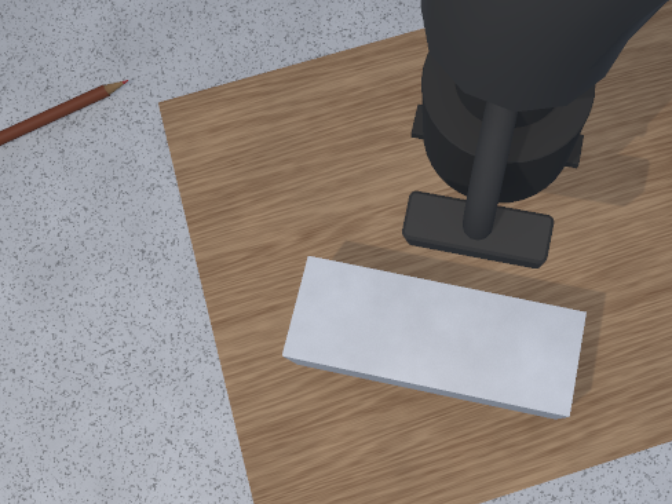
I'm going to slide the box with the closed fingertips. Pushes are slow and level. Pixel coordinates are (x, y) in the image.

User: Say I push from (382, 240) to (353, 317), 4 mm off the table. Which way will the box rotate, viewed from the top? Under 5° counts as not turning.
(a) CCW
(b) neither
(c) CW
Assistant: a
